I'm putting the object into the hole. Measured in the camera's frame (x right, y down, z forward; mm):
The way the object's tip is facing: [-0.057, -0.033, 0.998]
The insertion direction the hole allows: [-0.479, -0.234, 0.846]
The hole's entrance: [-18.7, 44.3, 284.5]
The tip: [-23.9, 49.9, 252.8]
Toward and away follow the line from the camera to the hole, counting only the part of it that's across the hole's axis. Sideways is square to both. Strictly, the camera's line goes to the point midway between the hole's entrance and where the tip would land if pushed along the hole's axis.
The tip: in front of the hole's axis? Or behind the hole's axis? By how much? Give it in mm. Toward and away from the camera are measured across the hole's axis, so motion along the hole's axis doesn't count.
in front, 15.1 mm
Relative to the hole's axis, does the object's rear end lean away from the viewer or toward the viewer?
toward
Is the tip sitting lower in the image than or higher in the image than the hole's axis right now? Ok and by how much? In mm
lower, 13.2 mm
